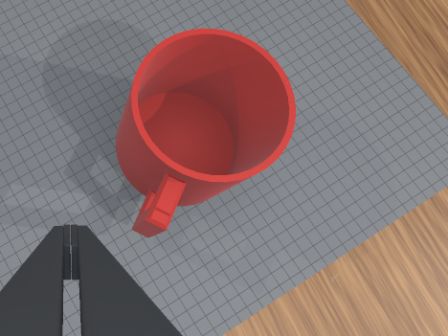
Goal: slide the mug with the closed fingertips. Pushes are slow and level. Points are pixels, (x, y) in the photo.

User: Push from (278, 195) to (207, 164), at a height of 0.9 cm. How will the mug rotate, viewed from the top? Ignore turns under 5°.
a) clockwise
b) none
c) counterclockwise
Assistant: b
